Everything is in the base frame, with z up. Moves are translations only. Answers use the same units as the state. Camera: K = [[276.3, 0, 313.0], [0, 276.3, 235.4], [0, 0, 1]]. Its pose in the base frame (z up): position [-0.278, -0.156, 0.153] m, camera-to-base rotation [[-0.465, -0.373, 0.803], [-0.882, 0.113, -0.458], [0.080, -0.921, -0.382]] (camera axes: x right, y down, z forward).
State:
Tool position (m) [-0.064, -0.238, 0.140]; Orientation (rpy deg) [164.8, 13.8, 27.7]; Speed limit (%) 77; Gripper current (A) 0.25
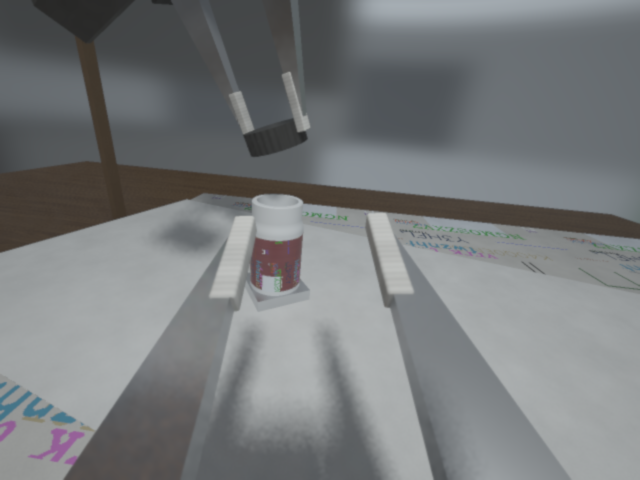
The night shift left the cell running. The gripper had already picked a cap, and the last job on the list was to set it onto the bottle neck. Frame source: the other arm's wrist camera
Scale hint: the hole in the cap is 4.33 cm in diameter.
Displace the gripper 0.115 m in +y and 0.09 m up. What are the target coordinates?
[-0.064, -0.123, 0.230]
